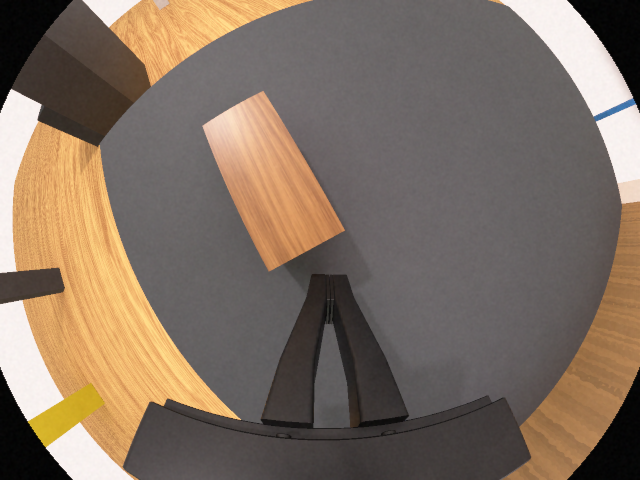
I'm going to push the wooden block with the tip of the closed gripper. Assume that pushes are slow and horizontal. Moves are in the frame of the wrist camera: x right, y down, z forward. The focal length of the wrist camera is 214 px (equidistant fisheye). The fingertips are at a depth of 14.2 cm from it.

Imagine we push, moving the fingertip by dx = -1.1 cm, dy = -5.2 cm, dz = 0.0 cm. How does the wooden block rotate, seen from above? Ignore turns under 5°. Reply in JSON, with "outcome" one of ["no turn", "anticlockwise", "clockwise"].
{"outcome": "anticlockwise"}
